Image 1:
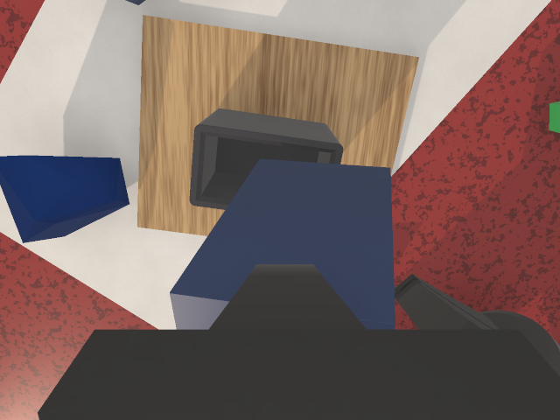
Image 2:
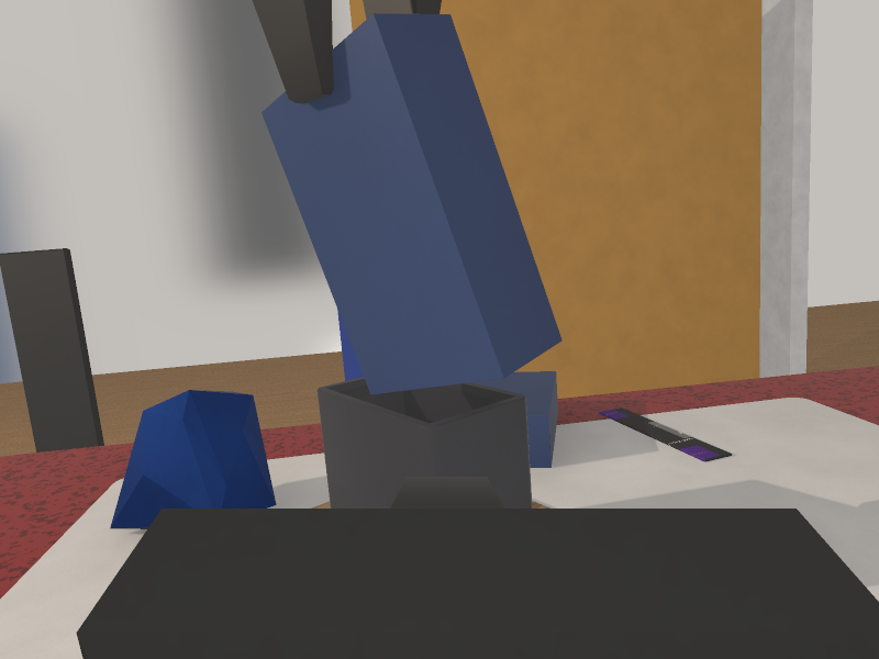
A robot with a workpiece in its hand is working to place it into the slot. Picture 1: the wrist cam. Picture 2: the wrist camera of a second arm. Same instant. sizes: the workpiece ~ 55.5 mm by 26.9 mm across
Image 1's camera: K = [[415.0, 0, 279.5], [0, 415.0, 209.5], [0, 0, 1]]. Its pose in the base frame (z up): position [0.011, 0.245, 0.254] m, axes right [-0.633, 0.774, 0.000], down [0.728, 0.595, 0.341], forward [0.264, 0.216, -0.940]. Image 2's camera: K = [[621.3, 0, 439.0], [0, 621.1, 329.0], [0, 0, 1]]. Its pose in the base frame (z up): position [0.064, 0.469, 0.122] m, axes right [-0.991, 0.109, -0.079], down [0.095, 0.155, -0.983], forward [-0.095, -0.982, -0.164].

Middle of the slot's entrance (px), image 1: (264, 175)
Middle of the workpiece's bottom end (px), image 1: (322, 191)
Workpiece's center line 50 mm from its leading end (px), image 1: (303, 257)
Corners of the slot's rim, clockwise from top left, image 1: (204, 136), (331, 153), (320, 213), (200, 196)
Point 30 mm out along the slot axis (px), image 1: (262, 195)
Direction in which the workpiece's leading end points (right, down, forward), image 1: [0.21, -0.48, 0.85]
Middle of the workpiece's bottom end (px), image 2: (460, 369)
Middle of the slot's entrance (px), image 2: (413, 391)
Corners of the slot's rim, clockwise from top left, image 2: (333, 387), (401, 371), (506, 396), (431, 420)
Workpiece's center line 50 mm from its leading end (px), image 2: (400, 205)
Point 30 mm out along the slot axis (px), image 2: (405, 301)
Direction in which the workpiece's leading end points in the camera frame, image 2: [0.34, 0.93, 0.12]
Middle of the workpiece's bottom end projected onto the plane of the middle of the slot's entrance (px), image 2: (463, 406)
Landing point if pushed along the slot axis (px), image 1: (319, 184)
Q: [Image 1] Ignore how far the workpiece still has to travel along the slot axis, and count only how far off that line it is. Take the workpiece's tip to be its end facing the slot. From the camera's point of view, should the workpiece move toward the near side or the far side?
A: Toward the near side.
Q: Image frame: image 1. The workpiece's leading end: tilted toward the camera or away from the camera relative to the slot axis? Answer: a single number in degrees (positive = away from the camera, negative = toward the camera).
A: -8.3
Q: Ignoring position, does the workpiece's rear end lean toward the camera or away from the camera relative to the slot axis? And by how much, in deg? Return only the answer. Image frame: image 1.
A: Away, 8.3°
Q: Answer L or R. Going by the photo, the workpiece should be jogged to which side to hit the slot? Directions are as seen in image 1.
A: L
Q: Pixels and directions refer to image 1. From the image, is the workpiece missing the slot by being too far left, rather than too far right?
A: No
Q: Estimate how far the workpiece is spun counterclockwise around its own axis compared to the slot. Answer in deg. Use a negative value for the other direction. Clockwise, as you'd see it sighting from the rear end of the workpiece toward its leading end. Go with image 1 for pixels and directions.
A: 8.0
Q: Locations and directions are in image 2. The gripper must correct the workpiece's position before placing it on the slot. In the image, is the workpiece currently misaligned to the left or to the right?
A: To the right
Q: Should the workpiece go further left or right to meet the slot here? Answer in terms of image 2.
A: left
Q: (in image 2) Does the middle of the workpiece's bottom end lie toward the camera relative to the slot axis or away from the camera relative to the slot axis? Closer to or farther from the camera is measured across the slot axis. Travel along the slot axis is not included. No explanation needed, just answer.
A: Toward
